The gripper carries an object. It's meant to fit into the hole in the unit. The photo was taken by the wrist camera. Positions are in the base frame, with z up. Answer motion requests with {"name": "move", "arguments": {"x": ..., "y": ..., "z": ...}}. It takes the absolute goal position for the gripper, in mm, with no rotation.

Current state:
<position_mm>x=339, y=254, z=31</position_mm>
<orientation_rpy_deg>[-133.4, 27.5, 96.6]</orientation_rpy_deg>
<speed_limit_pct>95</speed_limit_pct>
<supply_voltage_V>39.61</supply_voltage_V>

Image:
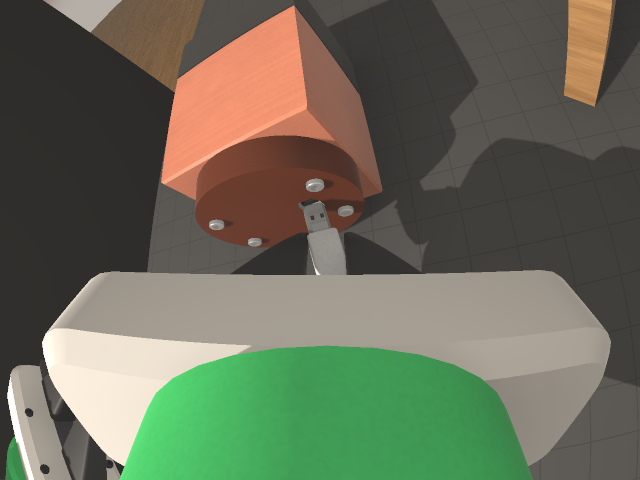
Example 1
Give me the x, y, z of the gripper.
x=339, y=254, z=31
